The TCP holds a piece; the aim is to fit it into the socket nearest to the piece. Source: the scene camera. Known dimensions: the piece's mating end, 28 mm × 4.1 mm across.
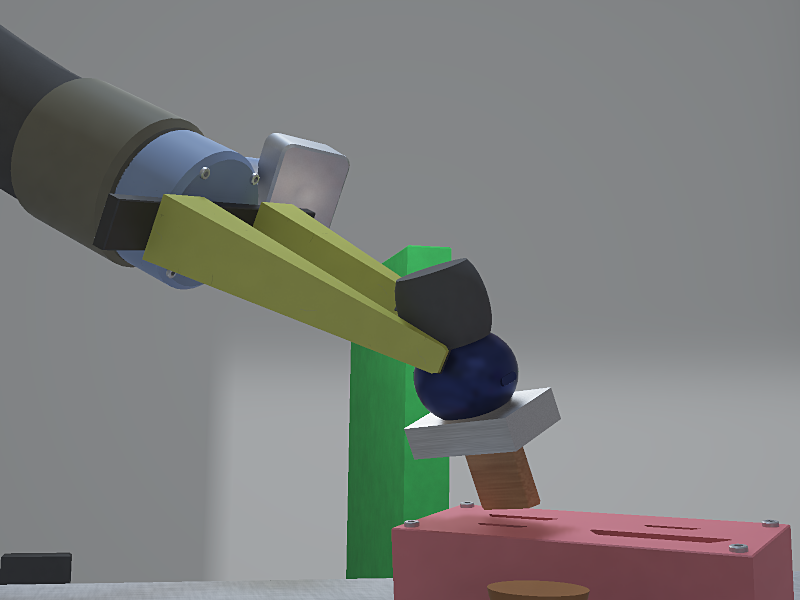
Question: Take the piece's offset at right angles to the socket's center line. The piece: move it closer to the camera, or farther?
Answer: Farther
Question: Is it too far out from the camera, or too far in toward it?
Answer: Too far in toward the camera, 3.6 mm.
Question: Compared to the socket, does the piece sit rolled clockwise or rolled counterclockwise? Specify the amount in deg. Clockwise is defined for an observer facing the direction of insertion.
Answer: 10.9° clockwise
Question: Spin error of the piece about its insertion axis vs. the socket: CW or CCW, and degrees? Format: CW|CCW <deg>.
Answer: CW 10.9
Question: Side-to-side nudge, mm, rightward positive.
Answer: 4.4 mm
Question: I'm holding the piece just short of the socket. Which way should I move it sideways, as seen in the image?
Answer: Right.
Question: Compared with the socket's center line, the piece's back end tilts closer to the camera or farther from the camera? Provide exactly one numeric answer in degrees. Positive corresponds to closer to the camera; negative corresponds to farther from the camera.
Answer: 9.6
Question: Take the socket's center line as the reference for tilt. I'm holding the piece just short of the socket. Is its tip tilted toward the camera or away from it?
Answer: Away from the camera.
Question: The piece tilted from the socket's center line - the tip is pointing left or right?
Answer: Right
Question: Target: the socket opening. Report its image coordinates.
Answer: [520, 517]
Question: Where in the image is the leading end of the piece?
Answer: [508, 507]
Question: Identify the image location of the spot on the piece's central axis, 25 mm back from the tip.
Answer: [488, 445]
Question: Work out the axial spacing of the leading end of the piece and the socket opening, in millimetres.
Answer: 4.6
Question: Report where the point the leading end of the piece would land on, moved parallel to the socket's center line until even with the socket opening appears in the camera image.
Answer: [509, 519]
